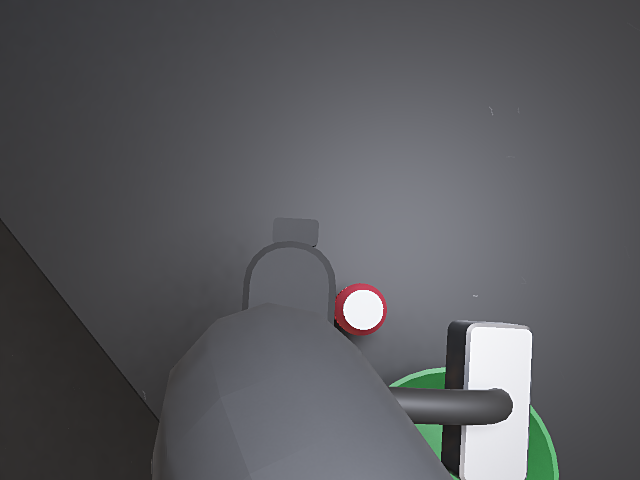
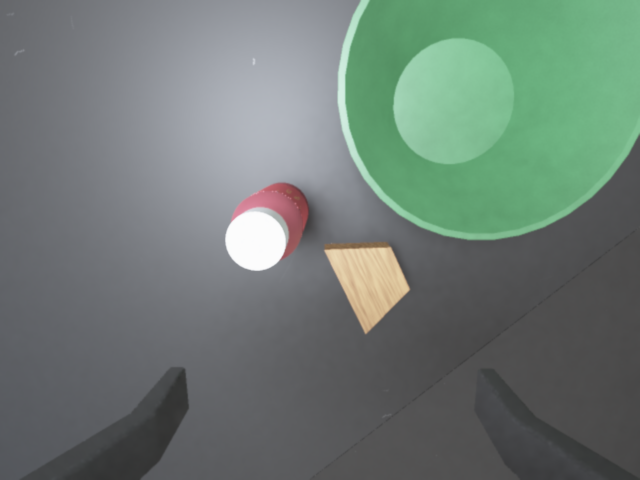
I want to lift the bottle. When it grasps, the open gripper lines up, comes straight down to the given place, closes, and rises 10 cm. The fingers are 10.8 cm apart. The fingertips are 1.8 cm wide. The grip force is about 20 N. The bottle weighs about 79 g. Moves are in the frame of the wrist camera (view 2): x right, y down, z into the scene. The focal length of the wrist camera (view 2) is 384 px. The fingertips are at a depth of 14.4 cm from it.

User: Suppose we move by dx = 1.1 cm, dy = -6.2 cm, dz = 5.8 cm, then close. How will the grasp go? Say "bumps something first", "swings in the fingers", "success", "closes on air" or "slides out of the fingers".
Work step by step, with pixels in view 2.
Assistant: Open fingertips: (245, 229) and (451, 228)
Their height above the table: 8.4 cm
Way in: a finger hits the bottle at (234, 257).
Answer: bumps something first

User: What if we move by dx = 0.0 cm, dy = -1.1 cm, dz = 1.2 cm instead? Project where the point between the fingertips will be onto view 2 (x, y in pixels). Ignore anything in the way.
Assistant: (329, 351)

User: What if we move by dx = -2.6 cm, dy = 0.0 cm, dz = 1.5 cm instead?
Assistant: (266, 376)

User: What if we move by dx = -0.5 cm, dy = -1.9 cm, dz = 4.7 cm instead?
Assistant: (316, 315)

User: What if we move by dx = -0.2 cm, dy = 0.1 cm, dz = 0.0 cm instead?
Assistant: (326, 392)

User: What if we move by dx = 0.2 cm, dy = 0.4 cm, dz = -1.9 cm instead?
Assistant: (338, 426)

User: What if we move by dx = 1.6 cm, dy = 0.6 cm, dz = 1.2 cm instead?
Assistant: (367, 394)

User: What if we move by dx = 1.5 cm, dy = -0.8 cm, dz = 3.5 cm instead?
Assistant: (359, 344)

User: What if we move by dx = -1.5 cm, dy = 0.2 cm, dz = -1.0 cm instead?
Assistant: (288, 407)
